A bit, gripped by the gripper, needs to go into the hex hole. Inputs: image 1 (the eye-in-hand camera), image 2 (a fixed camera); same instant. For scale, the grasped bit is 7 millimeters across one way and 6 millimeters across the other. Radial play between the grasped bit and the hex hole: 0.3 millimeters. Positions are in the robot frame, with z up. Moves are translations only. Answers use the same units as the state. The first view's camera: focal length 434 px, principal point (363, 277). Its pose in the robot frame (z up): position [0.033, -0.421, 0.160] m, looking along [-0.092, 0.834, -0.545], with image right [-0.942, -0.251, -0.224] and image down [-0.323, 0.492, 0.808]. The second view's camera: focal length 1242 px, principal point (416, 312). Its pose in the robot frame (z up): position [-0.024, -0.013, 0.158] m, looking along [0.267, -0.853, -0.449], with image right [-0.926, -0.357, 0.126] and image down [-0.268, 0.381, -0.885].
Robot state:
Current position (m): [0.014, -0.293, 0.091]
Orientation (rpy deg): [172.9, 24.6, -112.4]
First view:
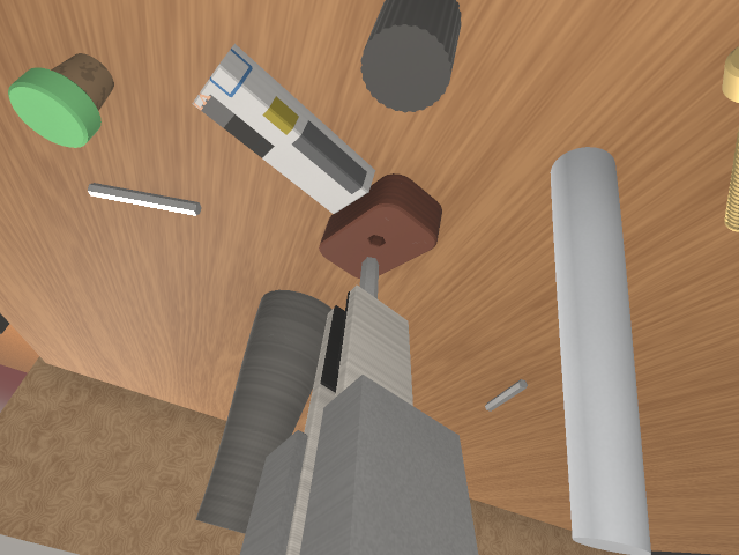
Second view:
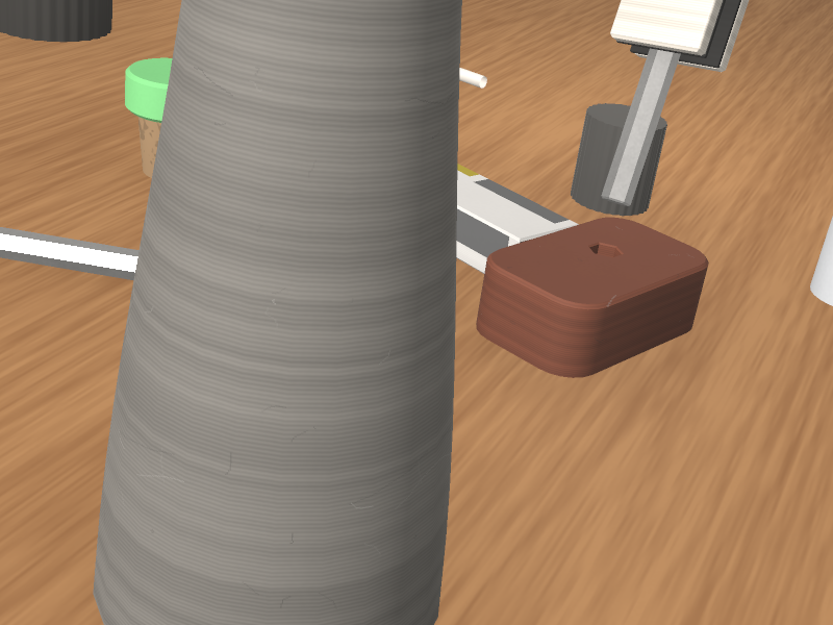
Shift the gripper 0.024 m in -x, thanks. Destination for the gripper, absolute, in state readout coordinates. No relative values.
[-0.010, -0.293, 0.091]

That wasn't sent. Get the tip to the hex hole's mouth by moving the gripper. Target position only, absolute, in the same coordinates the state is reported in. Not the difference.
[0.014, -0.293, 0.079]
